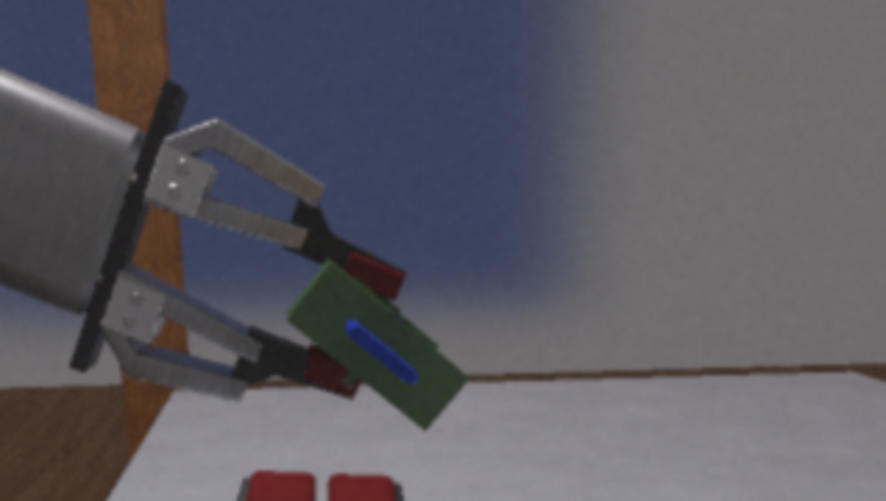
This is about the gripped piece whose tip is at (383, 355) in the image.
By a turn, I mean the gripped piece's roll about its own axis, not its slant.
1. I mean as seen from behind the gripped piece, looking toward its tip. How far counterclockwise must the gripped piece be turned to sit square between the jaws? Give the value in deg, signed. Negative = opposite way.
-16.6
